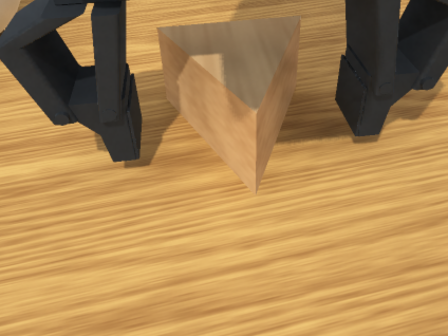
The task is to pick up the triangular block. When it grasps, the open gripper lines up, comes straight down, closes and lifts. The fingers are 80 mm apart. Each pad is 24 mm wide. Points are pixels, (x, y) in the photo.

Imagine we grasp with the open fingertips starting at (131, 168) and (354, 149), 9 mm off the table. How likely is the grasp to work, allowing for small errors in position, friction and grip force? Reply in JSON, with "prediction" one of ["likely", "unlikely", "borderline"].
{"prediction": "borderline"}
